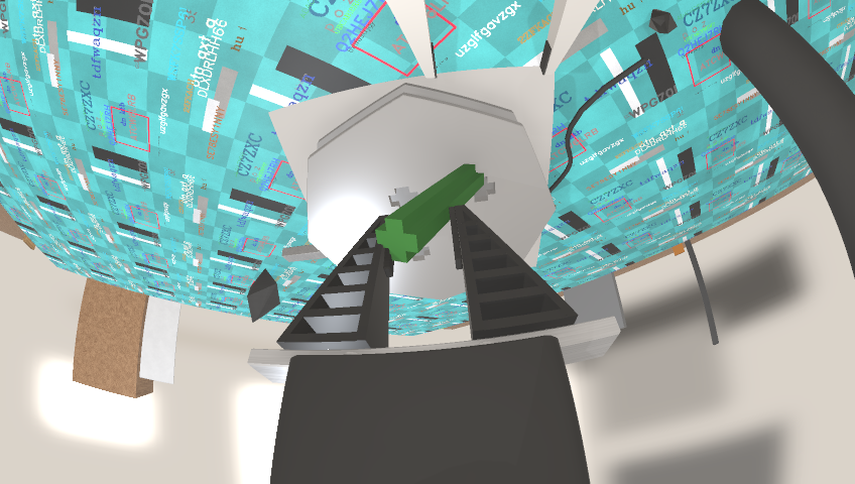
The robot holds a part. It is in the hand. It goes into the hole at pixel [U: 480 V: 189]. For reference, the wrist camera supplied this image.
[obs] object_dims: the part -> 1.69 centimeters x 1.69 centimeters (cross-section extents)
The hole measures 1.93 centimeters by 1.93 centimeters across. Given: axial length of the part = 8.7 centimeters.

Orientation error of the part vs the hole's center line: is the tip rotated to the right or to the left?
right
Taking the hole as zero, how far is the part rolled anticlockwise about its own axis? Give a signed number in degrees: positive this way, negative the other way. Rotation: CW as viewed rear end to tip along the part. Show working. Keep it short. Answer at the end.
Across its tip, its midline runs from (469, 164) to (470, 191)
Matched to the hole, that would run from (469, 164) to (470, 191)
So it's rolled about 0°
So: 0
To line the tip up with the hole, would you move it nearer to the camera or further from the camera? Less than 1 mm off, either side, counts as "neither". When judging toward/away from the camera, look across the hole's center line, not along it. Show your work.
Tip at (470, 177), hole at (480, 189)
Gap along the axis ≈ 10.1 mm
Pushed straight in, it lands at (468, 169)
Its miss has a component of 22.8 px nearer to the camera
Scale that way ≈ 1.31 px/mm
Offset = 22.8 / 1.31 = 17.4 mm
So: further
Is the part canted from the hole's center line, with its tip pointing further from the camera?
yes
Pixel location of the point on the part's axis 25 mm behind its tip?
(455, 190)
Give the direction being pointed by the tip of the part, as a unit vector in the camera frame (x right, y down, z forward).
[0.42, -0.43, 0.80]
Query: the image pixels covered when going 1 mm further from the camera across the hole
1.2
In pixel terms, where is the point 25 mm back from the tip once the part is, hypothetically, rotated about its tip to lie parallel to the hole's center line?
(476, 203)
